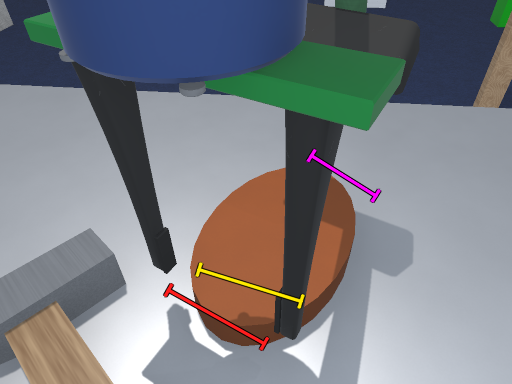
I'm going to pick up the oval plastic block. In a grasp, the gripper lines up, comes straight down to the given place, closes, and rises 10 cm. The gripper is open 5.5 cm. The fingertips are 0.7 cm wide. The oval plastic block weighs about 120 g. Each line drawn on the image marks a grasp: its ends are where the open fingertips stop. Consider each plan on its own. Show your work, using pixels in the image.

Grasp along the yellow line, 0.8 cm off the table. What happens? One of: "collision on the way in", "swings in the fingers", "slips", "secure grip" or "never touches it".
Open fingertips: (199, 269) and (301, 301)
Way in: a finger hits the oval plastic block at (199, 253).
Answer: collision on the way in

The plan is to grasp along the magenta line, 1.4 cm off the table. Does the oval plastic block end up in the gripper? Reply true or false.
Open fingertips: (311, 155) and (375, 195)
Way in: clear.
Between the pads: nothing. They close 0.7 cm to the side of it.
Answer: false
